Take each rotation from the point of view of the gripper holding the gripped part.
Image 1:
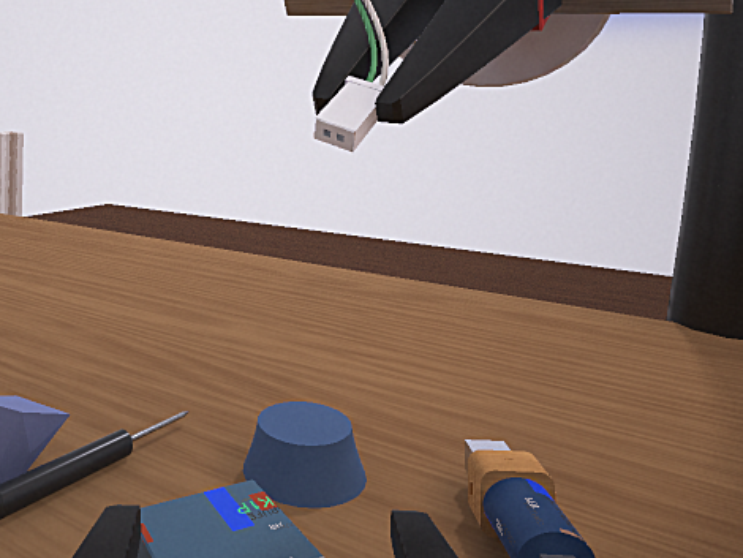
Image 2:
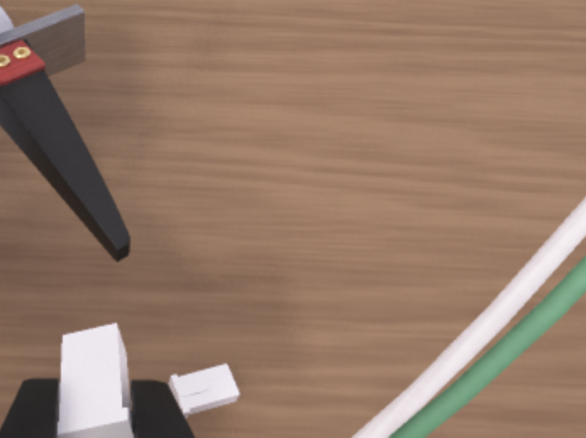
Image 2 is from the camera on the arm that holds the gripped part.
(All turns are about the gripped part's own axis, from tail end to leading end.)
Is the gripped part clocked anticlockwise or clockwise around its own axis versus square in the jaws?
Anticlockwise

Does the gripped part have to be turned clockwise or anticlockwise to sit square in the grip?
Clockwise
